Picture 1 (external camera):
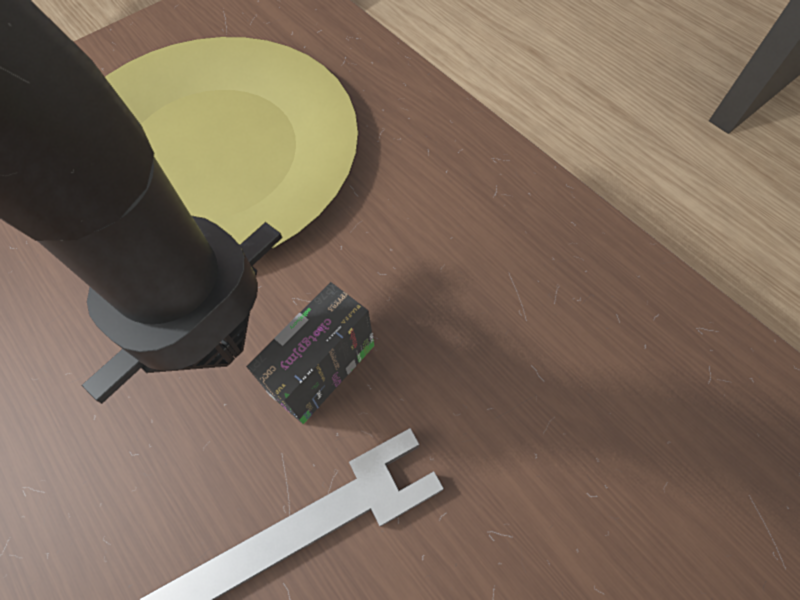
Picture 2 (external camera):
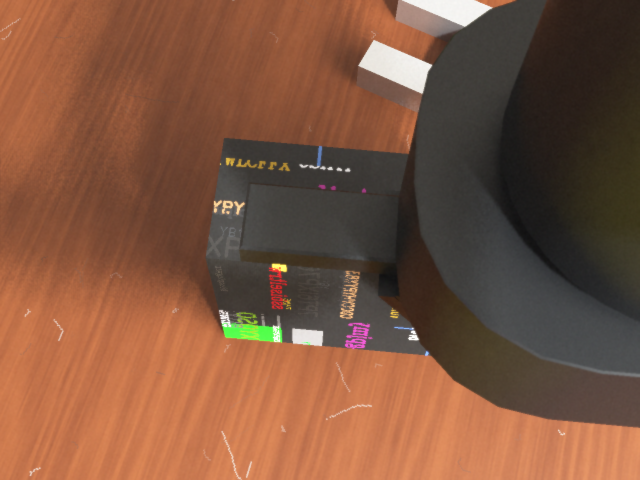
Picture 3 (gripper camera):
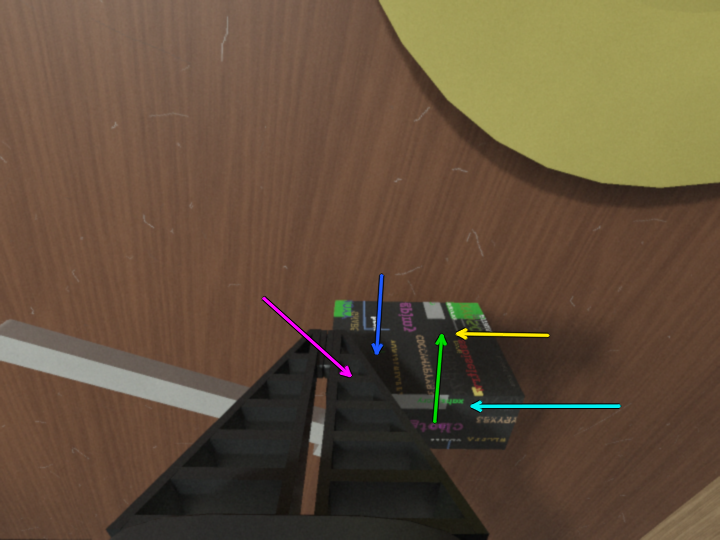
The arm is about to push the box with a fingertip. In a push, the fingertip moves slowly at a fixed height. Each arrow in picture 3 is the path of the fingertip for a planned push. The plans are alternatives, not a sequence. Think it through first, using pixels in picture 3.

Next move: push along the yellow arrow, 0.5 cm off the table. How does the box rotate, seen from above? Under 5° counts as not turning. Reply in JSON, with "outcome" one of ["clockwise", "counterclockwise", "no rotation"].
Center of mass: [411, 367]
Path: [547, 335] to [457, 333]
The line of the push goes through the center of mass.
That leaves almost no lever to turn it.
Answer: {"outcome": "no rotation"}

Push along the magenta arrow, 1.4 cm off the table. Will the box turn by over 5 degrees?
Center of mass: [411, 367]
Path: [263, 298] to [349, 375]
Looking along the push, its line passes 3.8 cm right of the center of mass.
Pushing on the right turns it counterclockwise.
Answer: Yes
